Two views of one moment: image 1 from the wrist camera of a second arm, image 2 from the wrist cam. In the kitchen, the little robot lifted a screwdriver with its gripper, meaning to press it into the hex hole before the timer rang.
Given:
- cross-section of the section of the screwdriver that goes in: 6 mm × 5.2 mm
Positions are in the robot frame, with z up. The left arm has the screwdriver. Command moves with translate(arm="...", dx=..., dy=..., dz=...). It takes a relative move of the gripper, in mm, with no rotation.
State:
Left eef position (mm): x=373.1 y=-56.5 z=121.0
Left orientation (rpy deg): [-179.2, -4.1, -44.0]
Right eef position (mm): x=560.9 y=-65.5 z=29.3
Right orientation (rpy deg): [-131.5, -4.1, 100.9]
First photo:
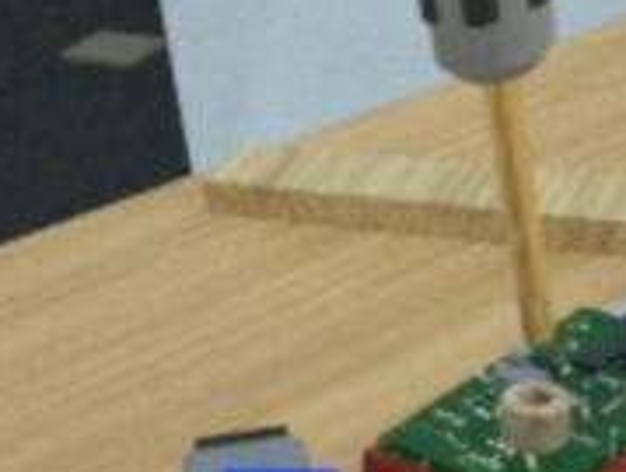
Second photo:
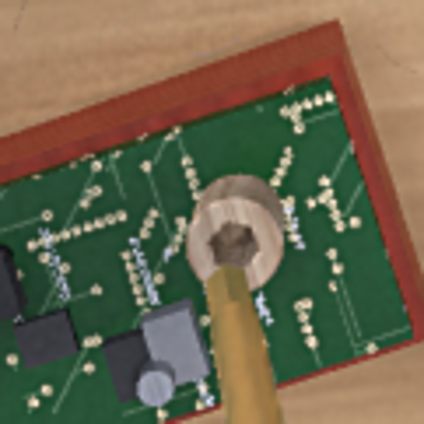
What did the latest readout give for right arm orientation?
[-131.5, -4.1, 100.9]
